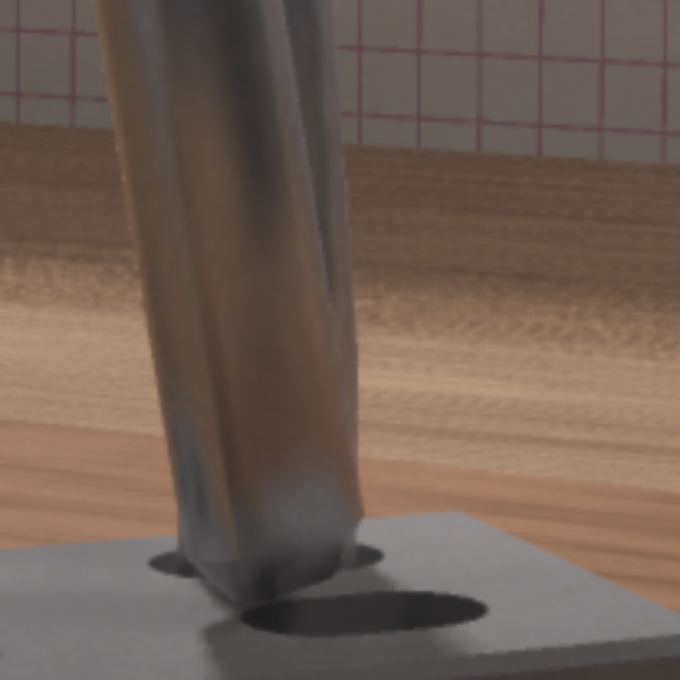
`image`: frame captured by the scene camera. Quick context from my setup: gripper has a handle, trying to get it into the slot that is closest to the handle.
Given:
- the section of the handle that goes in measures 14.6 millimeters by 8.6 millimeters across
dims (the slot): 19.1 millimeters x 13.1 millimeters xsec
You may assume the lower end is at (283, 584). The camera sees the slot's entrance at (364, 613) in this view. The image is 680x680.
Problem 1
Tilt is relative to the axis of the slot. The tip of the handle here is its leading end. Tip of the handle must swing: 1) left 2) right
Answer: 1
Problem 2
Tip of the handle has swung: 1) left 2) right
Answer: 2
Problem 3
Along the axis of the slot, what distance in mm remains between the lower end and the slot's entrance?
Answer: 2 mm
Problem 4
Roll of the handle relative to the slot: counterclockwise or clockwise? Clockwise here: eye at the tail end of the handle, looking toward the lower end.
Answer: counterclockwise
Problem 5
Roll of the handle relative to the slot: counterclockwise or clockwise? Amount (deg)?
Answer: 13° counterclockwise
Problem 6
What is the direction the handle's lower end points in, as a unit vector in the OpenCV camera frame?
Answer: [0.14, 0.98, 0.13]
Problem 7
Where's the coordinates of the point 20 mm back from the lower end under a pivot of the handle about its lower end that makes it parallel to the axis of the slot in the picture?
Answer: (285, 321)
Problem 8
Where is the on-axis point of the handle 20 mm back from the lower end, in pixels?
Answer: (241, 327)
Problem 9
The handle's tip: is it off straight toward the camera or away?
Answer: Away, by 3°.
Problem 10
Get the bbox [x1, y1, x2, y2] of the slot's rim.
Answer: [240, 590, 488, 636]
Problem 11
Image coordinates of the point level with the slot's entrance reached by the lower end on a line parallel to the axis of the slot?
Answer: (283, 609)
